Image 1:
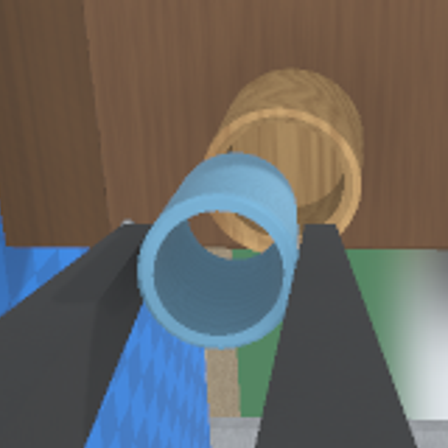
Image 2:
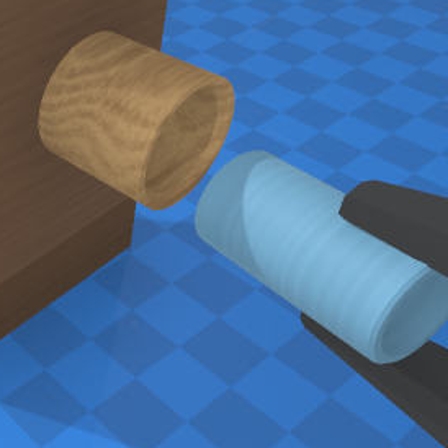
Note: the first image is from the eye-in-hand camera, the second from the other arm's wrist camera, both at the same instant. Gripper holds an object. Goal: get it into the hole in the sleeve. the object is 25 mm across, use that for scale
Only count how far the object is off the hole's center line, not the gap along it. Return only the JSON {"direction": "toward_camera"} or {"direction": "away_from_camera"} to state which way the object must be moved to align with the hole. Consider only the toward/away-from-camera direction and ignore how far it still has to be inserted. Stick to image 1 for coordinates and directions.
{"direction": "toward_camera"}
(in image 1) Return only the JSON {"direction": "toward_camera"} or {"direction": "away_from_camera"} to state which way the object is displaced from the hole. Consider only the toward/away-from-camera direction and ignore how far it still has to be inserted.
{"direction": "away_from_camera"}
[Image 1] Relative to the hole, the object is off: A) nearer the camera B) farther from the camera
B
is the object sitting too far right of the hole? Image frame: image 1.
no
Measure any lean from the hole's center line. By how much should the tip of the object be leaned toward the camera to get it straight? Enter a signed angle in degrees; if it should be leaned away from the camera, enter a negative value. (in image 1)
13°
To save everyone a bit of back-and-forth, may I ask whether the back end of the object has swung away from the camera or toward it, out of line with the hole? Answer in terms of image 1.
Toward
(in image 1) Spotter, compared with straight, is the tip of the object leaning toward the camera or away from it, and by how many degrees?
Away from the camera, 13°
